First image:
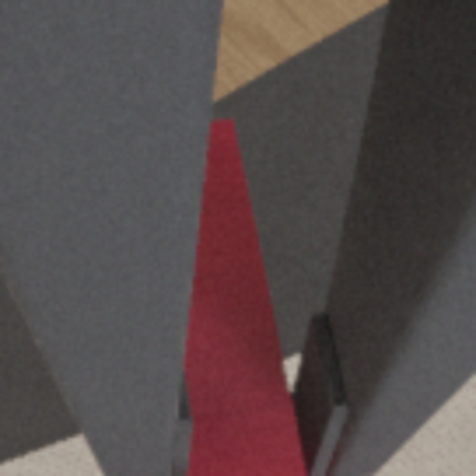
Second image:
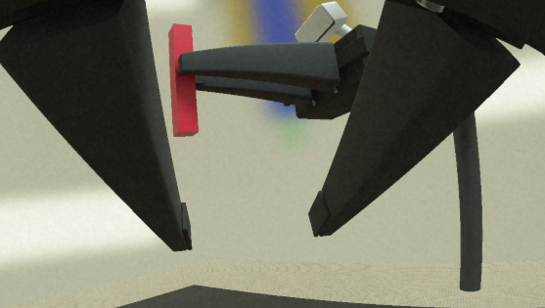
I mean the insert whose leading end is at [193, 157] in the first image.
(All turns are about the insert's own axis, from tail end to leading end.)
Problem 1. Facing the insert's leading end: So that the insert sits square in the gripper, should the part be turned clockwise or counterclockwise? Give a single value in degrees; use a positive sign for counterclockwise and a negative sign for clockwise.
+12
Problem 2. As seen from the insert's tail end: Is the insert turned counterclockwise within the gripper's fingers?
yes
